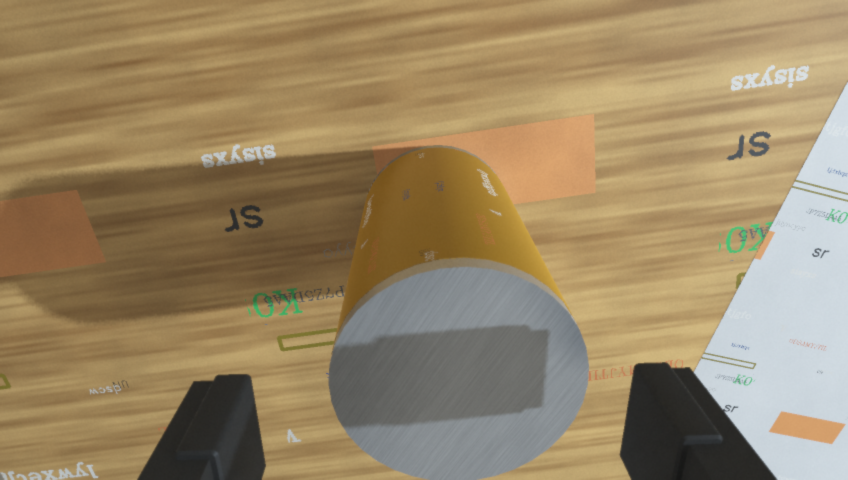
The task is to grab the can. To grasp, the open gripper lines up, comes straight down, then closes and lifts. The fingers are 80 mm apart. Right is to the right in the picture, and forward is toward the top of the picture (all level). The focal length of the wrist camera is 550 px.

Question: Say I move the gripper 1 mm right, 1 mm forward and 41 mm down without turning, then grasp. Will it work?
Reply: Yes

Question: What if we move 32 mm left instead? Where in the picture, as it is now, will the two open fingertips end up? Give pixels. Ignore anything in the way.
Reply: [109, 424] and [479, 413]

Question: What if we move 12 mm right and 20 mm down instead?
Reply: [325, 367] and [642, 358]

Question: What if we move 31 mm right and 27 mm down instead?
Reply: [402, 349] and [704, 341]

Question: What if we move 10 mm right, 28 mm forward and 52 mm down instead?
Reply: [327, 216] and [608, 209]

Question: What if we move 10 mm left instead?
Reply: [214, 422] and [582, 412]

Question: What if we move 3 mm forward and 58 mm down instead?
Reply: [304, 284] and [560, 278]
